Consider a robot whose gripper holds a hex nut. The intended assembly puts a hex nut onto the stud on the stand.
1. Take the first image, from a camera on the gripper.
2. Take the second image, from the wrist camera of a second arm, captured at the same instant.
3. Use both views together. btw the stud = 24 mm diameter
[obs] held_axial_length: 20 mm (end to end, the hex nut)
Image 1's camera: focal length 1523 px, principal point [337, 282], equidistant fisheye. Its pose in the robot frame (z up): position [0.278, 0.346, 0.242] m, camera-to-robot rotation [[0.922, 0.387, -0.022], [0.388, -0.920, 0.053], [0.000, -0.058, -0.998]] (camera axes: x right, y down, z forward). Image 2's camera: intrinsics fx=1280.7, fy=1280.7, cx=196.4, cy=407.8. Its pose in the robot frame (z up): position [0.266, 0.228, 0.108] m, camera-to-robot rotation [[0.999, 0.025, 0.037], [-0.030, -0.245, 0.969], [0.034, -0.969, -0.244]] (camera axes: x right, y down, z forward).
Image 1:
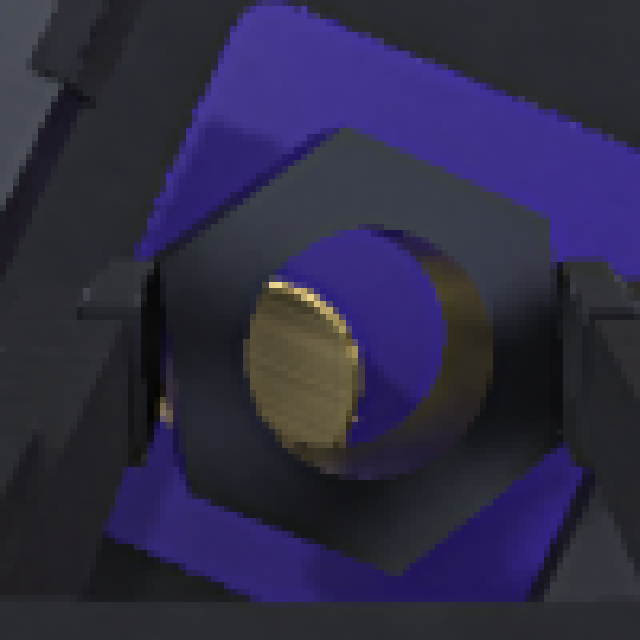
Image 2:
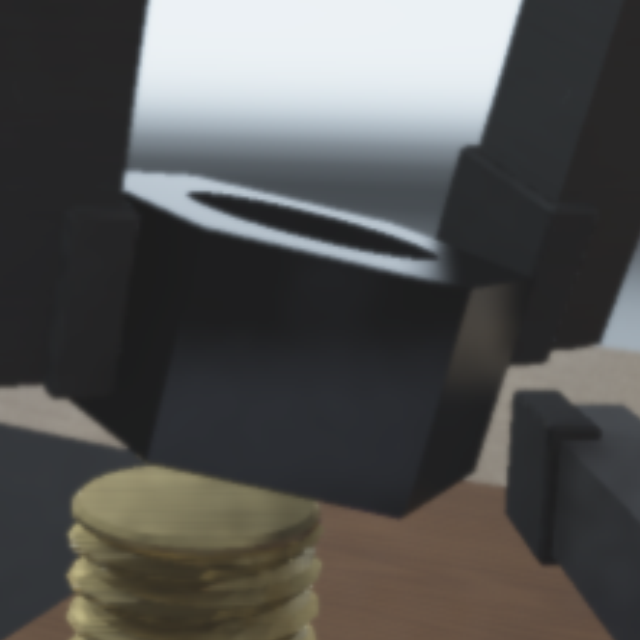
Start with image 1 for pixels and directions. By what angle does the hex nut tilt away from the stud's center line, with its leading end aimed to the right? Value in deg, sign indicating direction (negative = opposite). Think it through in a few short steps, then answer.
Leading end at [335, 336]
20 mm back along its center line: [371, 354]
If it were straight, that would be at [335, 332]
The difference has a component of 35.5 px to the right
At about 10.34 px/mm, that's 35.5 / 10.34 = 3.4 mm
Its tail end leans asin(3.4 / 20) = 10° that way, so its leading end points to the left
Final answer: -10
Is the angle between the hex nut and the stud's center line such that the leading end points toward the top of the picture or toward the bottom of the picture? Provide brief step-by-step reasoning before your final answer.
Leading end at [335, 336]
20 mm back along its center line: [371, 354]
If it were straight, that would be at [335, 332]
The difference has a component of 22.0 px toward the bottom of the picture
At about 10.34 px/mm, that's 22.0 / 10.34 = 2.1 mm
Its tail end leans asin(2.1 / 20) = 6° that way, so its leading end points toward the top of the picture
Final answer: up
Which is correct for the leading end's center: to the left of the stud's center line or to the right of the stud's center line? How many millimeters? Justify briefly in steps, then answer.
Leading end at [335, 336], stud at [258, 381]
Gap along the axis ≈ 4.8 mm
Pushed straight on, it lands at [335, 337]
Its miss has a component of 77.8 px to the right
Scale that way ≈ 8.86 px/mm
Offset = 77.8 / 8.86 = 8.8 mm
Final answer: right, 8.8 mm
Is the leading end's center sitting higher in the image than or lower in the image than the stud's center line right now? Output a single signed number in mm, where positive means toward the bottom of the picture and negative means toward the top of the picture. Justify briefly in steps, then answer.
Leading end at [335, 336], stud at [258, 381]
Gap along the axis ≈ 4.8 mm
Pushed straight on, it lands at [335, 337]
Its miss has a component of 44.2 px toward the top of the picture
Scale that way ≈ 8.86 px/mm
Offset = 44.2 / 8.86 = 5.0 mm
Final answer: -5.0
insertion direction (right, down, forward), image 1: [0.00, 0.06, 1.00]
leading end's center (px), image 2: [258, 427]
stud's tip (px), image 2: [196, 498]
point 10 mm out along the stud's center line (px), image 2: [200, 393]
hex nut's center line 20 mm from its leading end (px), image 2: [311, 228]
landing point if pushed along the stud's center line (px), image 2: [256, 474]
